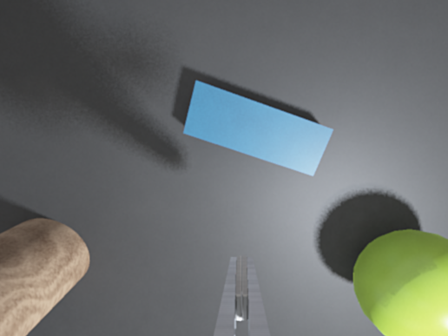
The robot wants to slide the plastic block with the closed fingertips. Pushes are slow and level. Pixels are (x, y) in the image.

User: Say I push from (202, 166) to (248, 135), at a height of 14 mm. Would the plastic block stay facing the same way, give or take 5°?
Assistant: No
